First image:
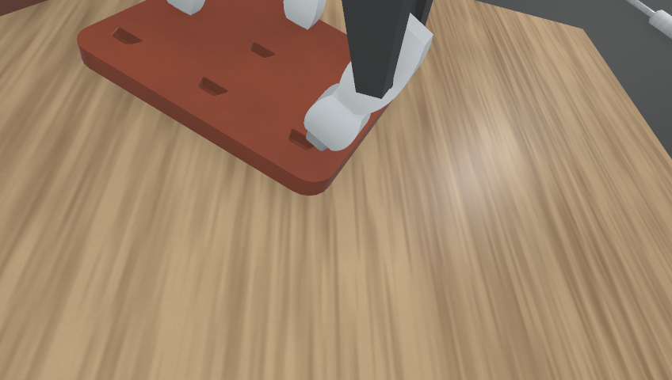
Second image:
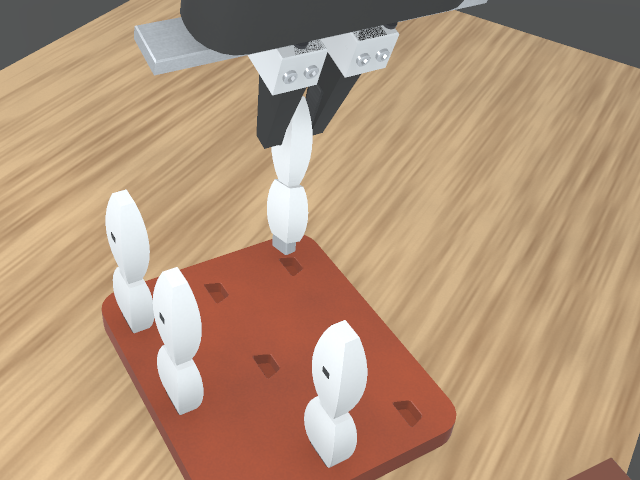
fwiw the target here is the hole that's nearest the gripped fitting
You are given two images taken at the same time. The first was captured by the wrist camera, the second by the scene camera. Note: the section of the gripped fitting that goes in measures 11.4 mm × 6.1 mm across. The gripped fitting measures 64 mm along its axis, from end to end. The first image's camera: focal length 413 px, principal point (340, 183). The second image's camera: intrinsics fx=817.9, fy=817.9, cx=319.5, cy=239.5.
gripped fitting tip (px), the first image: (317, 139)
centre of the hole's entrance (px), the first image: (301, 140)
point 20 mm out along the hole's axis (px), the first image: (312, 100)
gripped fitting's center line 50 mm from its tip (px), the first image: (387, 62)
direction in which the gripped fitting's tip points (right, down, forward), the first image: [-0.41, 0.32, 0.85]
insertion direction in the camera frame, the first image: [-0.26, 0.59, 0.76]
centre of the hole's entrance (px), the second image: (292, 264)
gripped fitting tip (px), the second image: (284, 249)
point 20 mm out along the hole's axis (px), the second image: (295, 227)
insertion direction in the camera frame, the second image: [-0.08, 0.74, 0.66]
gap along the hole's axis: 4.1 mm
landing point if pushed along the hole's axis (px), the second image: (284, 256)
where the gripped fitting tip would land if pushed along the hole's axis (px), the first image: (314, 147)

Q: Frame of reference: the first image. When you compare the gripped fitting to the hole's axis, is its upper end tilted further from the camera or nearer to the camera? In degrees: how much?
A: nearer, 14°

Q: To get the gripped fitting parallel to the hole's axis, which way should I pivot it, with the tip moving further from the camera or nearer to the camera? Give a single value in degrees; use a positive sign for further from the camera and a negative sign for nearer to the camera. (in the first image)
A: -14

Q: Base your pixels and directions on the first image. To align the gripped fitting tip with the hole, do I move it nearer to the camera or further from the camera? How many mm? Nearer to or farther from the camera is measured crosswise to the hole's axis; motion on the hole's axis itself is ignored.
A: further, 1.4 mm

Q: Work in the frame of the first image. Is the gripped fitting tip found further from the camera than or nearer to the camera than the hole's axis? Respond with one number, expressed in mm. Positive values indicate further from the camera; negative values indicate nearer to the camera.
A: -1.4

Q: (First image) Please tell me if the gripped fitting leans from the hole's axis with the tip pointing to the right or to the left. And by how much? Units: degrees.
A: left, 12°
